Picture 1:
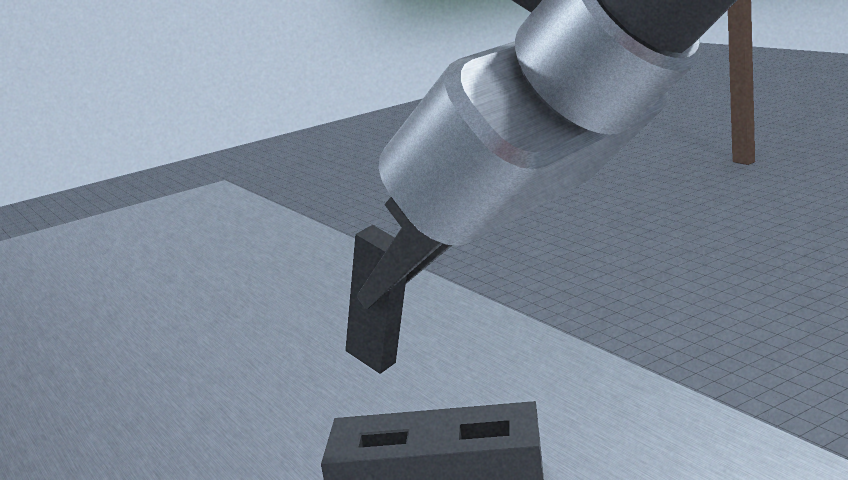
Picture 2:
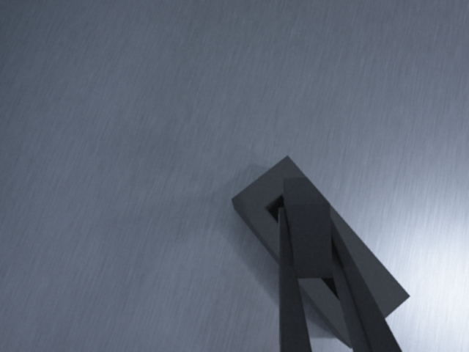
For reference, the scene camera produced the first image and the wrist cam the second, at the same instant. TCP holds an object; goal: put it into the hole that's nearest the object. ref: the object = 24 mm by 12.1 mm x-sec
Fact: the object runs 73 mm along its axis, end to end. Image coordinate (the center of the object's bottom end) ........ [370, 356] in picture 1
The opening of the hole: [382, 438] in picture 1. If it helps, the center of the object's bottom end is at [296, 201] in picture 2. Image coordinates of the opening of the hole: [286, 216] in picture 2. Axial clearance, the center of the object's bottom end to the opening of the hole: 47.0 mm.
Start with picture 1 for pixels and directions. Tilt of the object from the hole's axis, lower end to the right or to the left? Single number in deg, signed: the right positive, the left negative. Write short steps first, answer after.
Lower end at [370, 356]
50 mm back along its center line: [378, 279]
If it were straight, that would be at [355, 266]
The difference has a component of 20.2 px to the right
At about 2.04 px/mm, that's 20.2 / 2.04 = 9.9 mm
Its top leans asin(9.9 / 50) = 11° that way, so its lower end points to the left
Answer: -11
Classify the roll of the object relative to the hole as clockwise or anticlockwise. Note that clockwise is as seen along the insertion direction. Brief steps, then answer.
Across its lower end, its midline runs from [353, 345] to [388, 368]
Matched to the hole, that would run from [347, 353] to [393, 359]
So it's rolled about 36° clockwise
Answer: clockwise
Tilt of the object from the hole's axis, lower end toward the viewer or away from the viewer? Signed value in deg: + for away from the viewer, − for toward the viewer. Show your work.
If it were straight, the object would be seen about 65° from end-on
It's seen about 48° from end-on
Its top leans 65 - 48 = 17° toward the viewer, so its lower end points away from the viewer
Answer: 17
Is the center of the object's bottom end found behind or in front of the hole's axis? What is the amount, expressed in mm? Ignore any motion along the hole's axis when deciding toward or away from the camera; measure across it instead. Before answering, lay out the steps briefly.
Lower end at [370, 356], hole at [382, 438]
Gap along the axis ≈ 47.0 mm
Pushed straight in, it lands at [383, 436]
Its miss has a component of 1.2 px away from the viewer
Scale that way ≈ 0.95 px/mm
Offset = 1.2 / 0.95 = 1.3 mm
Answer: 1.3 mm behind
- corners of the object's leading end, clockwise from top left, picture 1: [345, 350], [361, 340], [395, 362], [380, 374]
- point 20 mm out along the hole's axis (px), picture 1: [377, 404]
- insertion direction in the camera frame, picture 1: [0.13, 0.94, 0.33]
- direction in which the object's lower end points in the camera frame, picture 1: [-0.11, 0.81, 0.57]
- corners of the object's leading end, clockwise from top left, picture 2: [282, 178], [307, 177], [309, 223], [285, 224]
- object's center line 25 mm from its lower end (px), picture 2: [299, 211]
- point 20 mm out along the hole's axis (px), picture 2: [289, 211]
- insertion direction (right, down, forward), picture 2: [0.05, 0.25, 0.97]
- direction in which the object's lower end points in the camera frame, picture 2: [0.09, -0.11, 0.99]
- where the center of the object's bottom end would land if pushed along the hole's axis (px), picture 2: [287, 215]
